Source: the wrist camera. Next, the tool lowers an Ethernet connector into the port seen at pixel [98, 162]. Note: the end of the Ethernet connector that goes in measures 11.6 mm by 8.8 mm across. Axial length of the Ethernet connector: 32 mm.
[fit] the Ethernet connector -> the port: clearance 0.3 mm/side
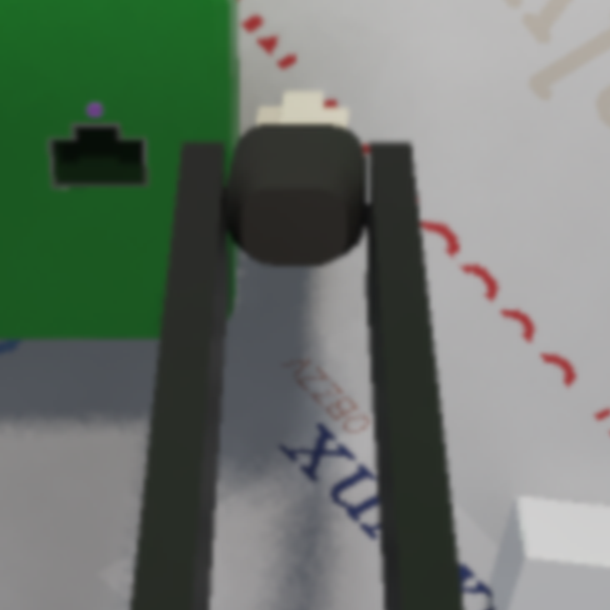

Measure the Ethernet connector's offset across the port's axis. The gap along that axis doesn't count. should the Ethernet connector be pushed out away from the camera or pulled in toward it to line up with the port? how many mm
pushed out away from the camera, 9 mm
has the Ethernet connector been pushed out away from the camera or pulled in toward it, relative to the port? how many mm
pulled in toward the camera, 9 mm
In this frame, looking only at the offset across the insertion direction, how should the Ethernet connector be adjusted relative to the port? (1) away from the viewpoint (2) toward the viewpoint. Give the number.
1
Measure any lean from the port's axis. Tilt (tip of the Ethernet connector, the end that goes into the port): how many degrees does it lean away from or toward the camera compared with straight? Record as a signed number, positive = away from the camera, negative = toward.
16°
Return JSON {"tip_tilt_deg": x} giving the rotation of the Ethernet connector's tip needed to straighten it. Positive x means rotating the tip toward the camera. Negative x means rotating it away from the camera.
{"tip_tilt_deg": 16}
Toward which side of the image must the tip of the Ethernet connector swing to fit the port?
Left
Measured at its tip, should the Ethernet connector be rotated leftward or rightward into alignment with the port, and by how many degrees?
Leftward, 4°
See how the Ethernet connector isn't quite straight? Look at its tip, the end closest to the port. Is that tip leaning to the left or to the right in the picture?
Right
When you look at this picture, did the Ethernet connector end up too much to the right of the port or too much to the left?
right
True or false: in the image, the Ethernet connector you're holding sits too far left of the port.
False
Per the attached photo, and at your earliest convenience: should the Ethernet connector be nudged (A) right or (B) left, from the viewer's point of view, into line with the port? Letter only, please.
B
